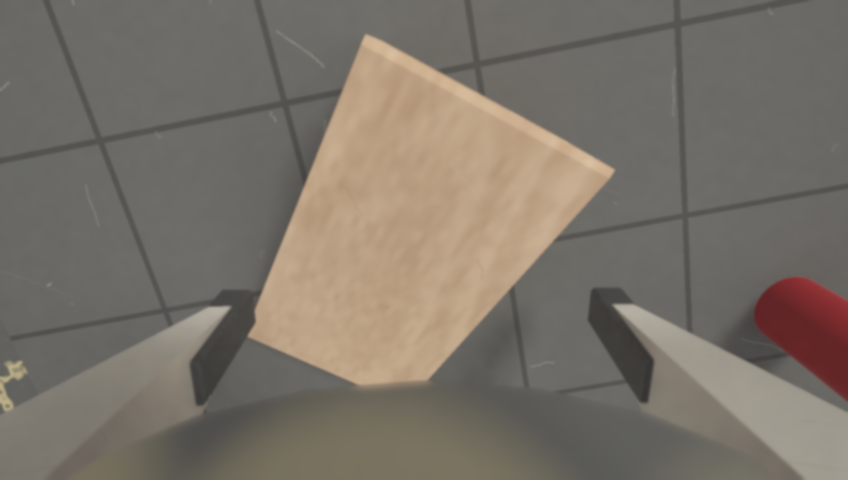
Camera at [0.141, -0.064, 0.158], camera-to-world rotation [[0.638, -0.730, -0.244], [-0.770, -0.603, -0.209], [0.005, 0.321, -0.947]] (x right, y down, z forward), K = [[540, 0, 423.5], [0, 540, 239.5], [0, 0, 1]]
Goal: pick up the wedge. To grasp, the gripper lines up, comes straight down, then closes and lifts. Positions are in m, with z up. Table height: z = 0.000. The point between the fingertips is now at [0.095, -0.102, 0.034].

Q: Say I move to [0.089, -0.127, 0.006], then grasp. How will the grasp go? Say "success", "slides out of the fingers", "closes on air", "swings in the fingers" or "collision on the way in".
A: collision on the way in

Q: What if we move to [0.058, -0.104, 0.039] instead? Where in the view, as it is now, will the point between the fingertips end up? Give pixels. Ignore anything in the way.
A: [338, 416]

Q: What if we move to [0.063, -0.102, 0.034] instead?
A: [344, 391]

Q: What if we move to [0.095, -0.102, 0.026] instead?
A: [422, 293]

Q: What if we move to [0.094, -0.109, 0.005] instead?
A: [438, 280]

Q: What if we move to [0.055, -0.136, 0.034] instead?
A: [424, 475]
